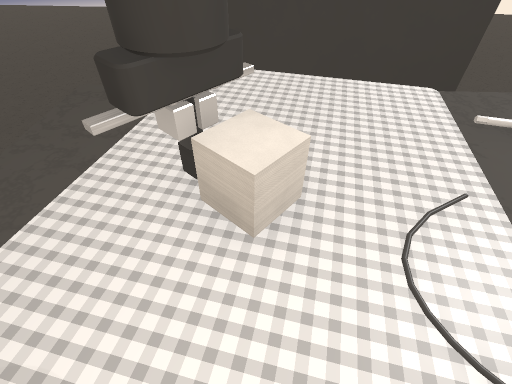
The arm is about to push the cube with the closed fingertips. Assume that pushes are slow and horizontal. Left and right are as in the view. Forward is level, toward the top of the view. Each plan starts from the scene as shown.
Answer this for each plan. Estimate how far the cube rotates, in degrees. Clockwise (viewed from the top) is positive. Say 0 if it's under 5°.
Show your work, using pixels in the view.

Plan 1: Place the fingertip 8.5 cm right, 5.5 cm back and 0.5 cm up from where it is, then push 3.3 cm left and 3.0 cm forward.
Center of mass: (251, 170)
Path: (308, 218) to (258, 188)
Looking along the push, its line passes 0.1 cm right of the center of mass.
That leaves almost no lever to turn it.
Answer: 0

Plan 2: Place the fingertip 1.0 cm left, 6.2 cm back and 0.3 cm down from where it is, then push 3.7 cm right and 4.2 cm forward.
Center of mass: (251, 170)
Path: (167, 231) to (227, 190)
Looking along the push, its line passes 1.5 cm left of the center of mass.
Pushing on the left turns it clockwise.
Answer: 8

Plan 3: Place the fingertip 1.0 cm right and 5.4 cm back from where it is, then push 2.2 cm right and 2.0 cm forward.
Center of mass: (251, 170)
Path: (198, 220) to (232, 200)
The line of the push goes through the center of mass.
That leaves almost no lever to turn it.
Answer: 0
